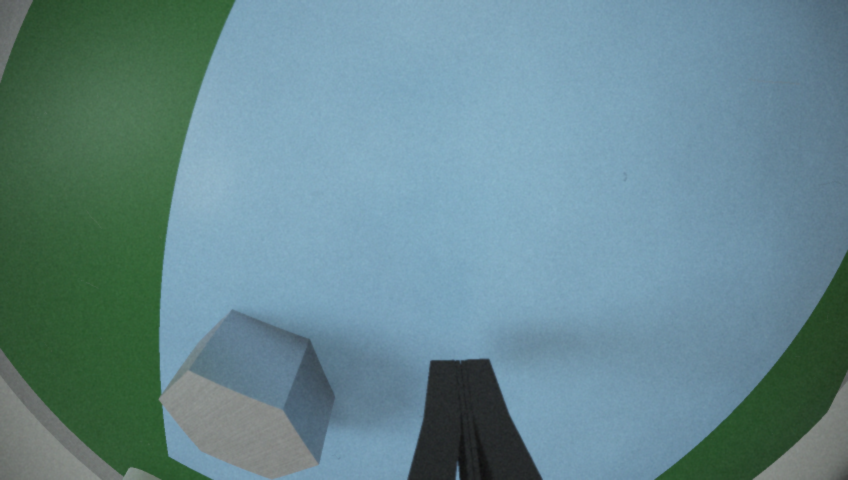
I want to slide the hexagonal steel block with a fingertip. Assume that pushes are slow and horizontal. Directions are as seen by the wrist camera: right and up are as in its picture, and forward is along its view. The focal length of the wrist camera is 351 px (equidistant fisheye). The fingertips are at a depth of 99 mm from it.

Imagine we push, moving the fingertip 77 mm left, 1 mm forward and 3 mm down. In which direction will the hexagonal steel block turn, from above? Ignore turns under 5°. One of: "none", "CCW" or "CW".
CCW
